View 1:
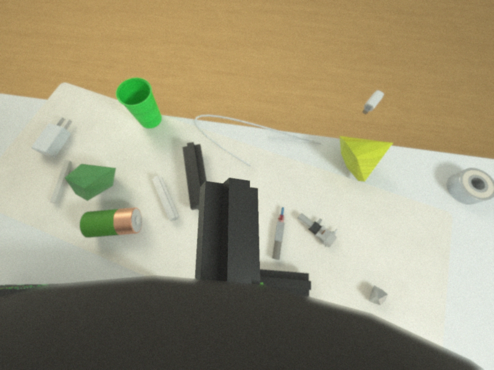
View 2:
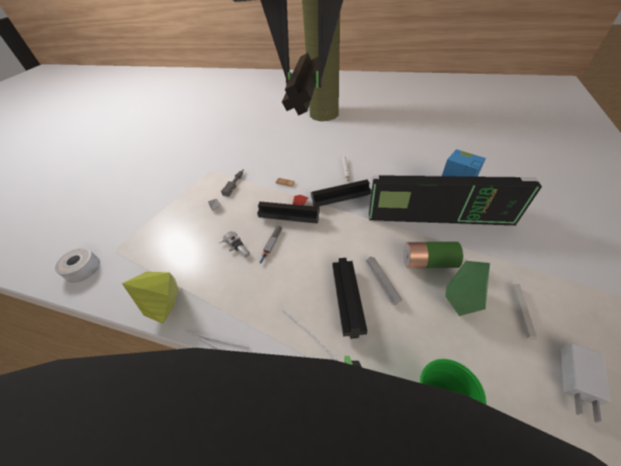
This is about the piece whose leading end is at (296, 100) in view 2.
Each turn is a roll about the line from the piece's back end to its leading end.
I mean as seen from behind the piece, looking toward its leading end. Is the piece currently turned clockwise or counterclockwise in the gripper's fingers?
Clockwise

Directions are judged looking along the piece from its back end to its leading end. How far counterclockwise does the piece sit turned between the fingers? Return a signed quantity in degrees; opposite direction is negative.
-23

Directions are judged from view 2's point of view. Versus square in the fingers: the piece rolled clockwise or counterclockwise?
Counterclockwise

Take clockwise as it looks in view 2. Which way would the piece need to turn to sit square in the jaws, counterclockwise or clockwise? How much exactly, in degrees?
23° clockwise
